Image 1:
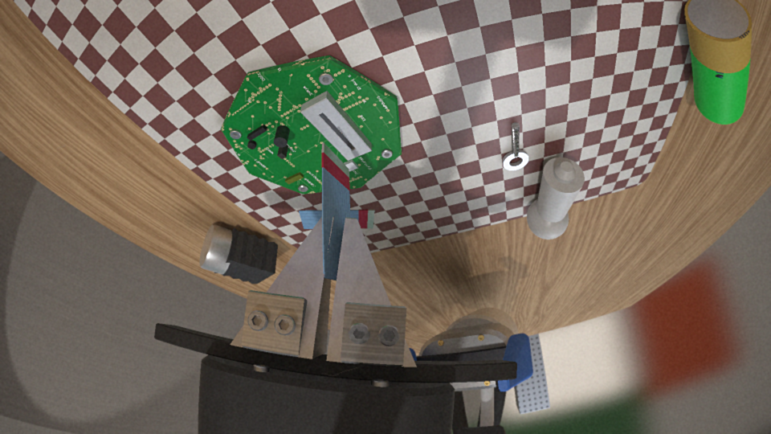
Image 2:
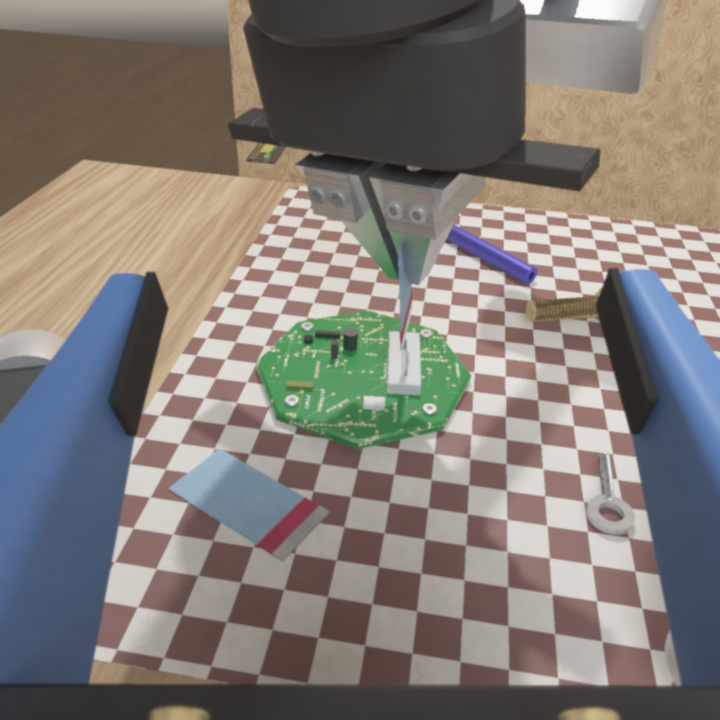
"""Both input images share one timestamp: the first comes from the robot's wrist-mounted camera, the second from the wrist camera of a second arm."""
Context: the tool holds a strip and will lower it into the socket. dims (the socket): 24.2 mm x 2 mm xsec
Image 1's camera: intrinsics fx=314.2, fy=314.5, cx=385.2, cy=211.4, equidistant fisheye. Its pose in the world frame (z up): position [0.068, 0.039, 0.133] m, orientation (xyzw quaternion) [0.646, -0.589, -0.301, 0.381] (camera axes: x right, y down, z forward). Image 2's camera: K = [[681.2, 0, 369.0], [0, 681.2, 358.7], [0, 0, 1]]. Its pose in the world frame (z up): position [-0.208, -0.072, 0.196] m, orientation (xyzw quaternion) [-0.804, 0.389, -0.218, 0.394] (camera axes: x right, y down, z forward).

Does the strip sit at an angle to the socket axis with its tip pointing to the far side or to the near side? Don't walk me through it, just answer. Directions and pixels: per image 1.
Near side
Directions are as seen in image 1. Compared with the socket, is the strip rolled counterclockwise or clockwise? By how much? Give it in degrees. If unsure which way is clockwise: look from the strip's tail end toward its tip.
Clockwise, 10 deg
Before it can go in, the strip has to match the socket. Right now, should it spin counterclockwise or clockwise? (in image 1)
counterclockwise
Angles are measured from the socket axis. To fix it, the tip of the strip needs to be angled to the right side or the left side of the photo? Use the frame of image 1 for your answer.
It needs to be angled to the right side.
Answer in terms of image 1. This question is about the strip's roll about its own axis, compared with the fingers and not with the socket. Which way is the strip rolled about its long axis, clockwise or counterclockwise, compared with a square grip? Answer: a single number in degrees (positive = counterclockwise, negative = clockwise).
20
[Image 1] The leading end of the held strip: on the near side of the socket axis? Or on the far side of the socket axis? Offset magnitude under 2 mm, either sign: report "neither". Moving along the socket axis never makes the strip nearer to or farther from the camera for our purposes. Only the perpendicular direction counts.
neither
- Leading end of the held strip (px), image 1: (336, 157)
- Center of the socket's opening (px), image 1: (337, 132)
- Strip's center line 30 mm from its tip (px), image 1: (338, 231)
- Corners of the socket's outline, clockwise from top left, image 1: (318, 115), (322, 113), (355, 148), (351, 150)
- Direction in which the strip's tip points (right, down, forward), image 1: [-0.08, -0.94, 0.33]
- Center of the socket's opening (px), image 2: (404, 356)
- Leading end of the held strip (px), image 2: (406, 328)
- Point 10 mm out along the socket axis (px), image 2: (406, 335)
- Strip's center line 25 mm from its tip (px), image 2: (405, 279)
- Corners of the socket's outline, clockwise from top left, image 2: (401, 338), (406, 338), (407, 375), (401, 375)
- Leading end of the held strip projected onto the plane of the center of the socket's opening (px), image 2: (403, 356)
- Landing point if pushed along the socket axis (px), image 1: (337, 133)
